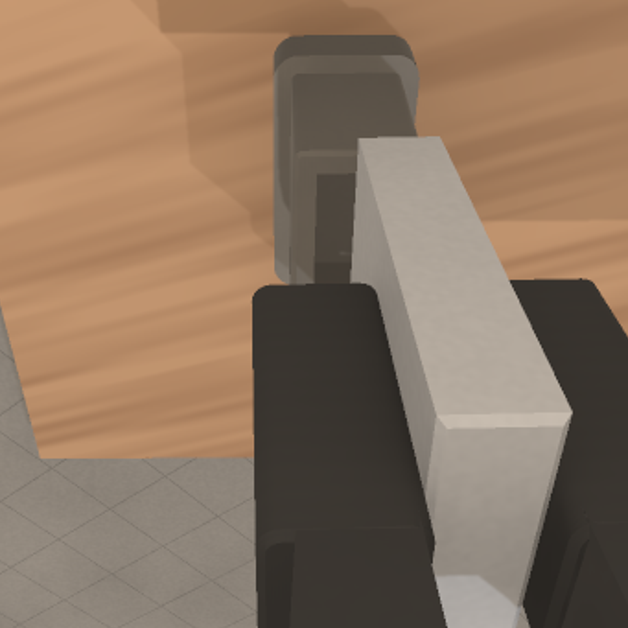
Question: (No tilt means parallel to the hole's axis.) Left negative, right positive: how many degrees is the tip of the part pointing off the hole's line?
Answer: -2°

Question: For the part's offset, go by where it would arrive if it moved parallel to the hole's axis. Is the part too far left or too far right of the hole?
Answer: right

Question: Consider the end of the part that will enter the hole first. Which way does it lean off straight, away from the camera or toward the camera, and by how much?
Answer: Away from the camera, 3°

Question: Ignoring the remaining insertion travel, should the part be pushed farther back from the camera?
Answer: Yes.

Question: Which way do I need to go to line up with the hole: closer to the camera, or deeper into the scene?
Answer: Deeper into the scene.
